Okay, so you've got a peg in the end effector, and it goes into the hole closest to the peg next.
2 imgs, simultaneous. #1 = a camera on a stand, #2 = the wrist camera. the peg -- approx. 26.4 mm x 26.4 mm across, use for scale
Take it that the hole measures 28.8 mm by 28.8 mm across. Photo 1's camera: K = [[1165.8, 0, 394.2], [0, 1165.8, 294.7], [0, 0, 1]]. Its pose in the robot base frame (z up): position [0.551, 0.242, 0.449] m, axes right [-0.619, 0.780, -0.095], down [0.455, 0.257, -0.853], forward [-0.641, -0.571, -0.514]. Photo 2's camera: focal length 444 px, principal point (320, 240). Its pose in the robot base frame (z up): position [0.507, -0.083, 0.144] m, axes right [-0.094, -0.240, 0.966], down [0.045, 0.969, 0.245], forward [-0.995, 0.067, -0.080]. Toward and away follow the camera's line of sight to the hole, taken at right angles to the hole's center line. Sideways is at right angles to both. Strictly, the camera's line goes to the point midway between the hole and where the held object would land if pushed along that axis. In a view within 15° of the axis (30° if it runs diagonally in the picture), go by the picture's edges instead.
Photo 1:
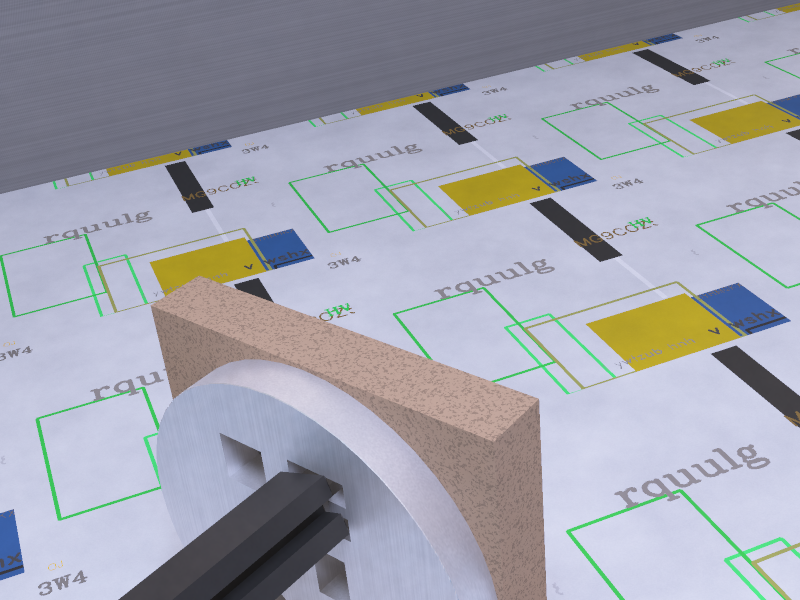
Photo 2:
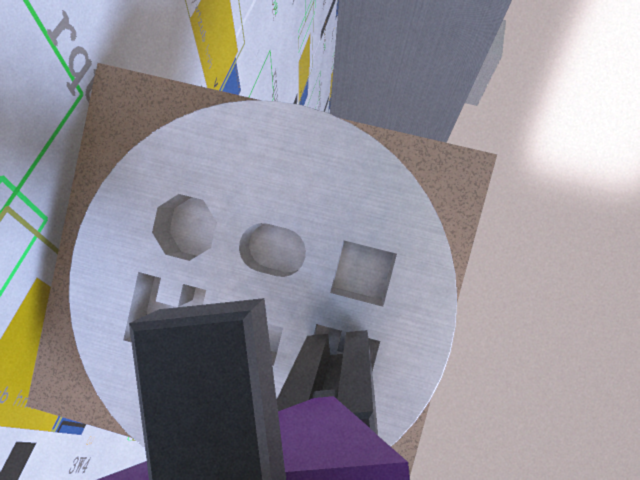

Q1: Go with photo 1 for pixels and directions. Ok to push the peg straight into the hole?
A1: No. Roll the peg 21 degrees clockwise, as seen from its rear end. Then guide it straight in.
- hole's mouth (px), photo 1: (318, 500)
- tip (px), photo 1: (316, 500)
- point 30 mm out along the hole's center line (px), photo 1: (265, 546)
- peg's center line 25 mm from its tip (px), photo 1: (271, 537)
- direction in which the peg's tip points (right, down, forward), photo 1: [0.63, -0.45, 0.63]
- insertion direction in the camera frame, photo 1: [0.62, -0.45, 0.64]
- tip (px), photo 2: (340, 362)
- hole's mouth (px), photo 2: (340, 363)
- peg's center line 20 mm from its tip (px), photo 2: (338, 377)
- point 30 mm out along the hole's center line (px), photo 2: (336, 389)
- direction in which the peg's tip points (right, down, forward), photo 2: [0.09, -0.03, 1.00]
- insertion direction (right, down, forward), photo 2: [0.09, -0.05, 0.99]
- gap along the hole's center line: 0.4 mm
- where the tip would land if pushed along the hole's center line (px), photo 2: (340, 361)
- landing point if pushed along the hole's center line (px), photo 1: (317, 499)
